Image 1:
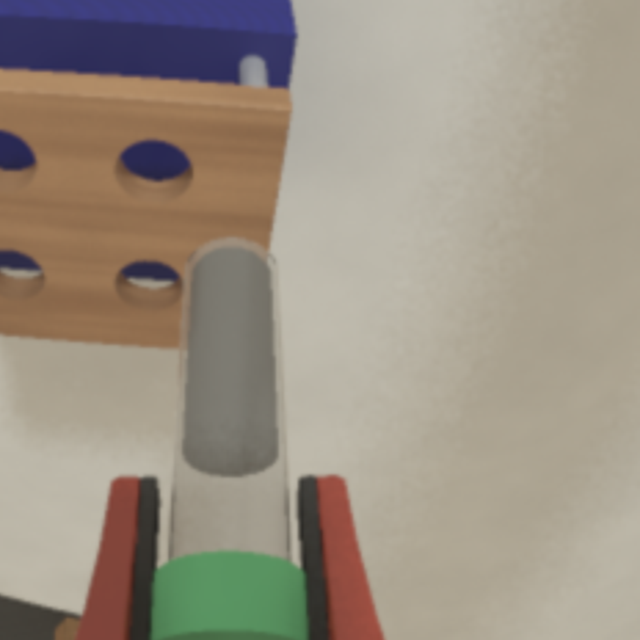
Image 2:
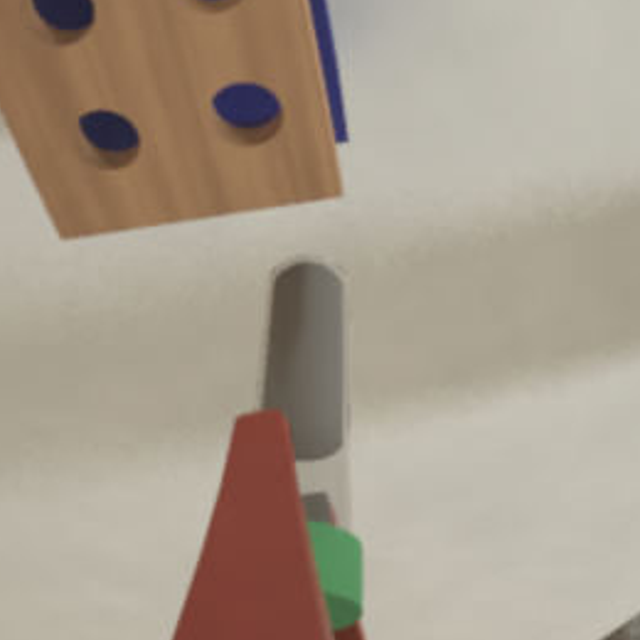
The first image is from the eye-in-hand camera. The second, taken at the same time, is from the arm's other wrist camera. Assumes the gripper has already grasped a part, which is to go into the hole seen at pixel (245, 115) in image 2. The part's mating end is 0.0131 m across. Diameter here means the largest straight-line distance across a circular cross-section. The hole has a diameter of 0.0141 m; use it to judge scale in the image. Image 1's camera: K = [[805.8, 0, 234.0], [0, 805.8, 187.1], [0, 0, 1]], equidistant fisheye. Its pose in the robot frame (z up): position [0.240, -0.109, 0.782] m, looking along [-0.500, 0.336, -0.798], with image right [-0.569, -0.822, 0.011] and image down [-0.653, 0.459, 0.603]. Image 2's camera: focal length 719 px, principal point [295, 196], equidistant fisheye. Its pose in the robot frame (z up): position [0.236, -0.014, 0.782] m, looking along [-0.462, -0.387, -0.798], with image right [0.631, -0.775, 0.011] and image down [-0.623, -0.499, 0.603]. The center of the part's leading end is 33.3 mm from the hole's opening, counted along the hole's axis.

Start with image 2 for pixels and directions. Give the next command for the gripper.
Tilt the part's tail end 3 degrees to the right, pivoting on its tip. Shift the part 11.4 mm to the left and 10.6 mm nearer to the camera. Then slide it straight in.

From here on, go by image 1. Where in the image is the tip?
[231, 268]

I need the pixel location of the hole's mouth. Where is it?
[153, 172]

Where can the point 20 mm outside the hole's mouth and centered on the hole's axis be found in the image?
[145, 246]

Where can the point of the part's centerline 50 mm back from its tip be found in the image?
[229, 616]

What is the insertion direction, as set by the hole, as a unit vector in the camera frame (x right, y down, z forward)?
[-0.01, -0.60, 0.80]

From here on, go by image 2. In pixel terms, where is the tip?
[308, 281]

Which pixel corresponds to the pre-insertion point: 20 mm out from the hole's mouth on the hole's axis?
[239, 177]

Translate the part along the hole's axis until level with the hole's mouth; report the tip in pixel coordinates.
[304, 163]

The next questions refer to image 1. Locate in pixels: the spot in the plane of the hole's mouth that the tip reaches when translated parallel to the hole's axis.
[230, 136]

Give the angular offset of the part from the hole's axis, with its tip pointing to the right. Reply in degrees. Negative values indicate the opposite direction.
1
